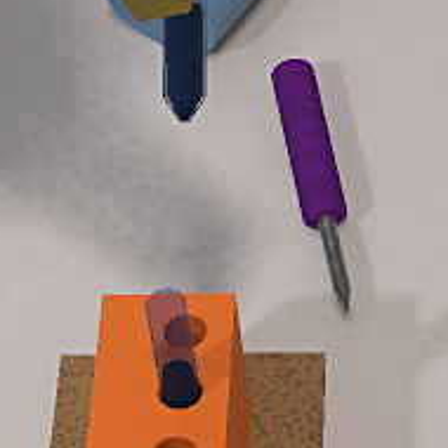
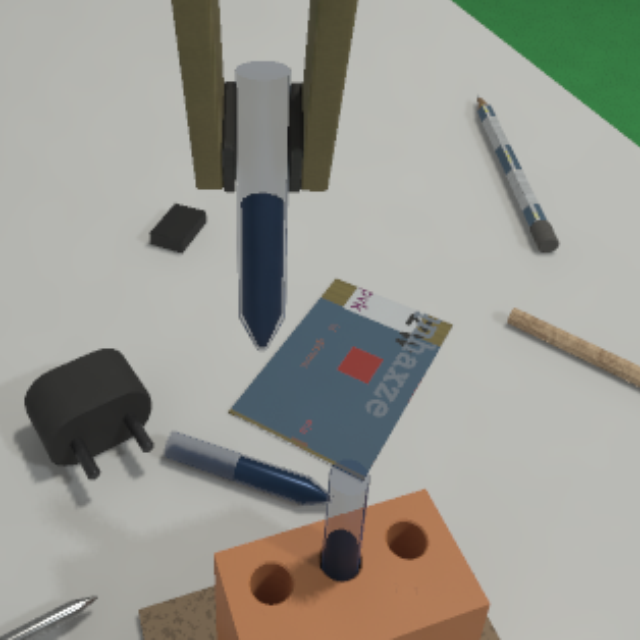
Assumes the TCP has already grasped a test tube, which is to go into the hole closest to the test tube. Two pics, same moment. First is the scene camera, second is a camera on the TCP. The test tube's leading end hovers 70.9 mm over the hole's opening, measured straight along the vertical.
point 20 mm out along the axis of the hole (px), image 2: (272, 532)
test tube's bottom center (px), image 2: (261, 347)
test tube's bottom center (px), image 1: (184, 120)
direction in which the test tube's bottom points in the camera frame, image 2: [-0.01, 0.90, 0.45]
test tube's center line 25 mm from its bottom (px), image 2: (262, 239)
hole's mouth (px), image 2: (271, 582)
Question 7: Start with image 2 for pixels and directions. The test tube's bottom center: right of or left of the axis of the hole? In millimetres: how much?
left, 3.1 mm
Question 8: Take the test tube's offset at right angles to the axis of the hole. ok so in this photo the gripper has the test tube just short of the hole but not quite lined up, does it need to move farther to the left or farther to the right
farther to the right
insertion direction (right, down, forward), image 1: [0.04, 0.61, 0.79]
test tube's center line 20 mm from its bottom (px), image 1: (184, 55)
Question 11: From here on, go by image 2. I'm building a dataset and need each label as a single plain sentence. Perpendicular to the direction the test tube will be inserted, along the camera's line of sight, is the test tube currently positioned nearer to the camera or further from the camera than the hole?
It is positioned further from the camera.
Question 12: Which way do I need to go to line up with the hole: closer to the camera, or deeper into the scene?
Closer to the camera.
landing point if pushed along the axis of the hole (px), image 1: (214, 326)
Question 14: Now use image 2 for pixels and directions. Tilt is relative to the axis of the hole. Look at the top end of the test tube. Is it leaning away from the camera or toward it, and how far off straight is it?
Away from the camera, 6 degrees
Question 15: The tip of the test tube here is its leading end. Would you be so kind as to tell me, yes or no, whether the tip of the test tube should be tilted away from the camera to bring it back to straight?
Yes
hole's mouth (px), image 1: (185, 329)
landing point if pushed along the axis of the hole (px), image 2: (258, 557)
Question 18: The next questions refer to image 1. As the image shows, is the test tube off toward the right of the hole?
Yes
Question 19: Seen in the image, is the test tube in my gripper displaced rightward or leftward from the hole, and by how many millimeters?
Rightward, 6.9 mm
